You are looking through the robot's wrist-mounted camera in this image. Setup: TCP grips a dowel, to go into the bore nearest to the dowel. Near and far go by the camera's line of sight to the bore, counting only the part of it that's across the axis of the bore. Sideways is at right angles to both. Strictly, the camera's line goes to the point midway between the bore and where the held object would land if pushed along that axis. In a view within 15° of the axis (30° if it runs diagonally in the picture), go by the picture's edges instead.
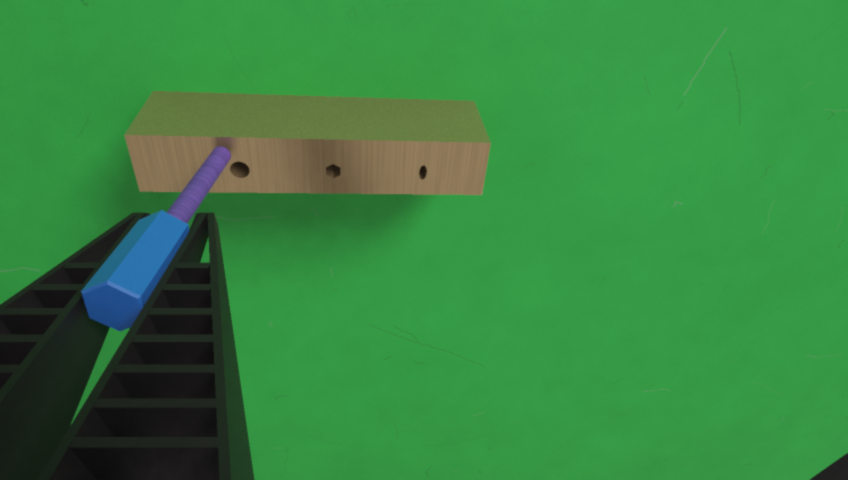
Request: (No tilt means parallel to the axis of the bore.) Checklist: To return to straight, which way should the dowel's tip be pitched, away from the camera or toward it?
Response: The tip should be pitched 2.3° toward the camera.
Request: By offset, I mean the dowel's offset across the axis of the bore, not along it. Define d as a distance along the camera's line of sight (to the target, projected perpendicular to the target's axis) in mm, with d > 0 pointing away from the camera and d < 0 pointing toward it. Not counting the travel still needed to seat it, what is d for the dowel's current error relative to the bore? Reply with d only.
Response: -4.3
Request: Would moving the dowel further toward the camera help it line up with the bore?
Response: No
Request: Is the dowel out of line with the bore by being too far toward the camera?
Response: Yes
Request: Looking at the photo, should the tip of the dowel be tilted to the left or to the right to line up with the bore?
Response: To the left.
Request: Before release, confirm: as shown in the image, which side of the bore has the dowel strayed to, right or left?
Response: Left
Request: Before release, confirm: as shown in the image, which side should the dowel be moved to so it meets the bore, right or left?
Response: Right
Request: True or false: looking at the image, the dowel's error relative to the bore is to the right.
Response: False
